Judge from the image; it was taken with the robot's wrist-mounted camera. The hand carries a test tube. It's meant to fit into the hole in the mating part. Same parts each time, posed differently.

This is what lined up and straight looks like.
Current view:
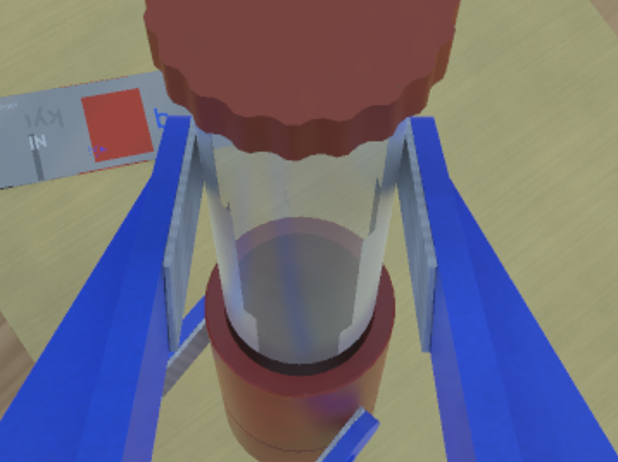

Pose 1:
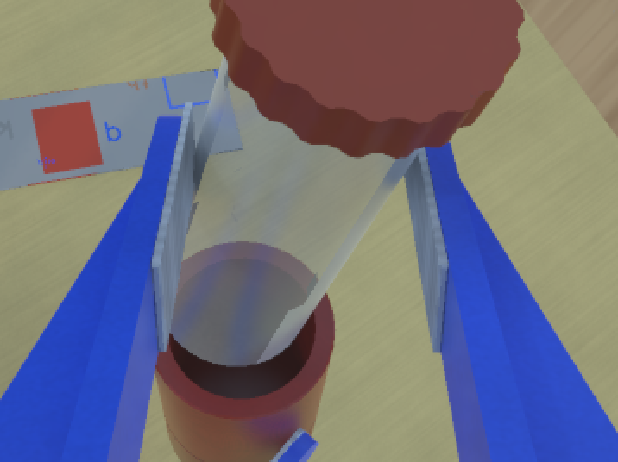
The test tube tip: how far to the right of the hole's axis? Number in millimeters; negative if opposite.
-1.8
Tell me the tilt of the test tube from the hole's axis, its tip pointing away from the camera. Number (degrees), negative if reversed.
-0.6
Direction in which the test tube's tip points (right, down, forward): [-0.23, 0.48, 0.85]

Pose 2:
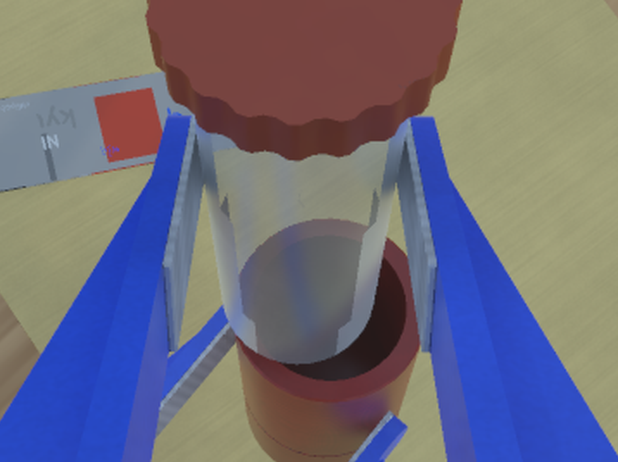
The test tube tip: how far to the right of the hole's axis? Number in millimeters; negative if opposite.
-5.8
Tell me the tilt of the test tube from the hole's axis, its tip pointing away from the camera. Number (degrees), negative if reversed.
0.0
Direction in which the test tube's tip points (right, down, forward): [-0.01, 0.47, 0.88]

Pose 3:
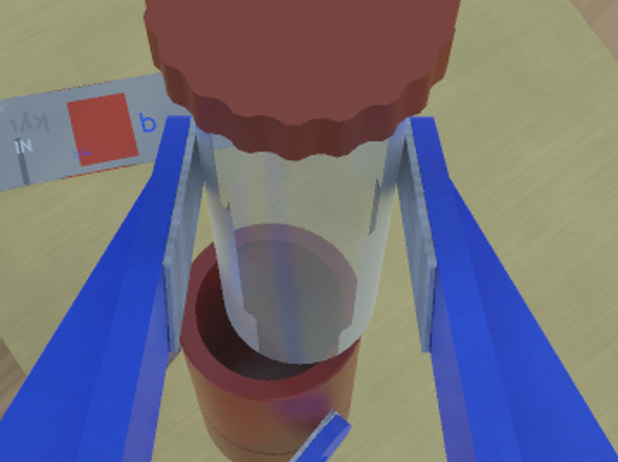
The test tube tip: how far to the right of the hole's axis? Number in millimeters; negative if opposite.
5.6
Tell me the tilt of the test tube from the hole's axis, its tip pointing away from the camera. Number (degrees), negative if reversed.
0.0
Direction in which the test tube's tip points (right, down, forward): [0.00, 0.47, 0.88]
